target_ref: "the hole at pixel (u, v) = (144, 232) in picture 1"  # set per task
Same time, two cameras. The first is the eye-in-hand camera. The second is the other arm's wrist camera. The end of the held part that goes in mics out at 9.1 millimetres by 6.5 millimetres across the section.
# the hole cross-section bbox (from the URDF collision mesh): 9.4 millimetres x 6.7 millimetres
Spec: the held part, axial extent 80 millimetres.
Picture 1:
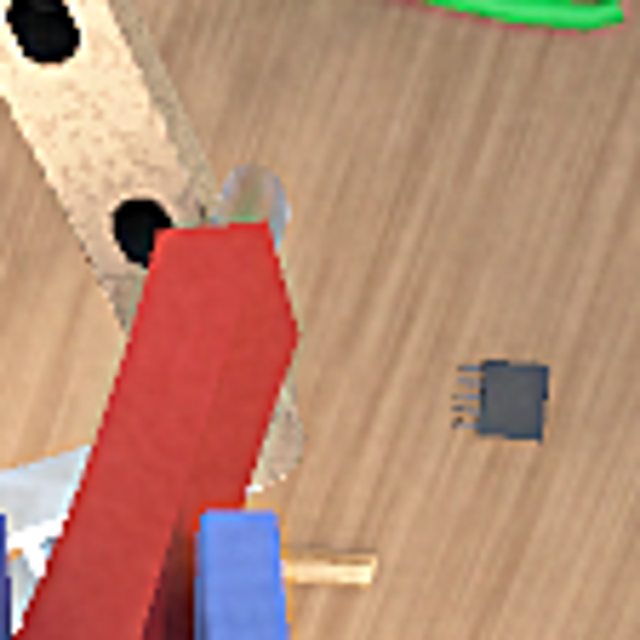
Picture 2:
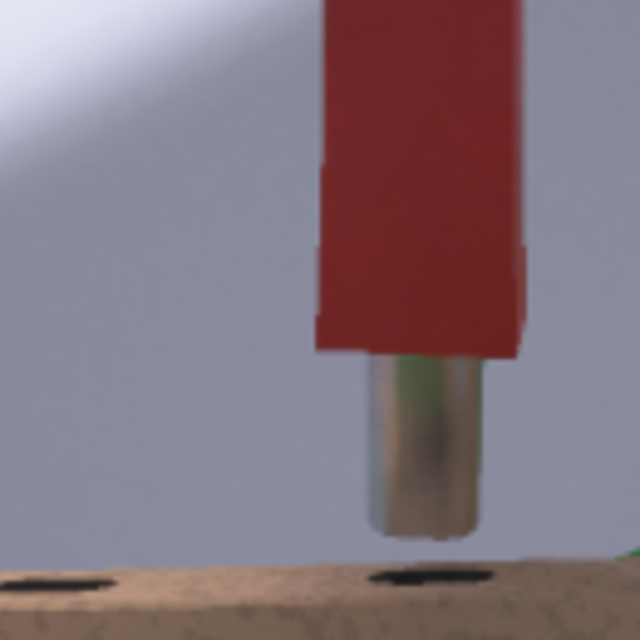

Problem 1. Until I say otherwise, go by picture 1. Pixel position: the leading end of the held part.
(257, 195)
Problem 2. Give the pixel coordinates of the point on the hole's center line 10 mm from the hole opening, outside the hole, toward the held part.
(147, 277)
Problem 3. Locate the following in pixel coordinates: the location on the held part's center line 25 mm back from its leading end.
(213, 338)
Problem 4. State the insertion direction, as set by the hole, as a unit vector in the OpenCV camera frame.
[-0.01, -0.60, 0.80]
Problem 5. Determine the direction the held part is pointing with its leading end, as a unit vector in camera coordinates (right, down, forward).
[0.24, -0.69, 0.68]
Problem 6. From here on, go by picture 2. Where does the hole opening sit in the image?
(431, 576)
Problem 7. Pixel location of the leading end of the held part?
(423, 523)
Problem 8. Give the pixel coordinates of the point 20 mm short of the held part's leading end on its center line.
(425, 282)
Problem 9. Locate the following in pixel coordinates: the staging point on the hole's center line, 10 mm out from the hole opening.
(427, 437)
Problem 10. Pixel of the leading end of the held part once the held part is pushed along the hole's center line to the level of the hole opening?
(424, 548)
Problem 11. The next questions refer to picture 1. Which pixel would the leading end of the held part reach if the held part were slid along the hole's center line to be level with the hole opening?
(256, 187)
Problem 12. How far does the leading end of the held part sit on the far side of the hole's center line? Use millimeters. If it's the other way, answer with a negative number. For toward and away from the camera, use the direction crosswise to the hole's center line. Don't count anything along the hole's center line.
-4
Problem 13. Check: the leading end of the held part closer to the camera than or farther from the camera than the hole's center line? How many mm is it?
4 mm closer
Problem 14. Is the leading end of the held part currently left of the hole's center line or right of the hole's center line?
Right
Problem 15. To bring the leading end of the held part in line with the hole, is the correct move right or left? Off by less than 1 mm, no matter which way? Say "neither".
Left
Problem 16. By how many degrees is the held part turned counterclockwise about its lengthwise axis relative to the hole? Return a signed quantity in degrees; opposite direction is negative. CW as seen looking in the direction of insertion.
-8
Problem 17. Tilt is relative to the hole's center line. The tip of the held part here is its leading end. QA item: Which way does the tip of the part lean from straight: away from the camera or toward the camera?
The tip leans 6° toward the camera.
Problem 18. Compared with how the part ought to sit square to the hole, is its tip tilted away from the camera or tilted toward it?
Toward it
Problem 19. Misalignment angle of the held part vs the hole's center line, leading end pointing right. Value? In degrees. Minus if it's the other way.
16
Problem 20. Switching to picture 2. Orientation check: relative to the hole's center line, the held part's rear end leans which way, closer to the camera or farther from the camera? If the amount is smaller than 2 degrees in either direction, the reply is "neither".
Closer
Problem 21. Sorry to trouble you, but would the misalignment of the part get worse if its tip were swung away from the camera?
Yes
